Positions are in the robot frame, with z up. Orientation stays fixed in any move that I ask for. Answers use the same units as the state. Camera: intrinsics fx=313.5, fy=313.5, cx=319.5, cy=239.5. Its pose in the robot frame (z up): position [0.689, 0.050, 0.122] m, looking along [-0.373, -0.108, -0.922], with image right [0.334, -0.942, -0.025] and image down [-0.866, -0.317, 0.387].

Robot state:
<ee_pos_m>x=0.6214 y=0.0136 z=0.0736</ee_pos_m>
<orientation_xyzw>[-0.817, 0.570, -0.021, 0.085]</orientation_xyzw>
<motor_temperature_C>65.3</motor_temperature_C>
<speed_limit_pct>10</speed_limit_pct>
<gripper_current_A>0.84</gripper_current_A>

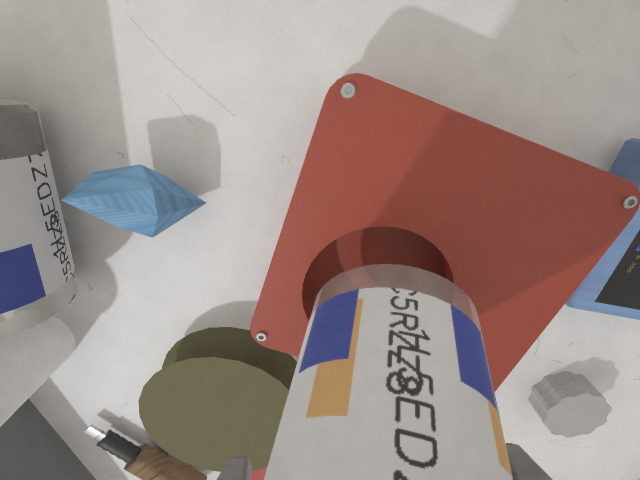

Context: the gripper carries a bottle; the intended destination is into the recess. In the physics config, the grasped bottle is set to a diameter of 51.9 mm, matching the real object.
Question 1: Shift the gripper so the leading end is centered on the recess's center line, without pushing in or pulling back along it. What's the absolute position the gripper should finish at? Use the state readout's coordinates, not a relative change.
x=0.6217 y=0.0174 z=0.0736
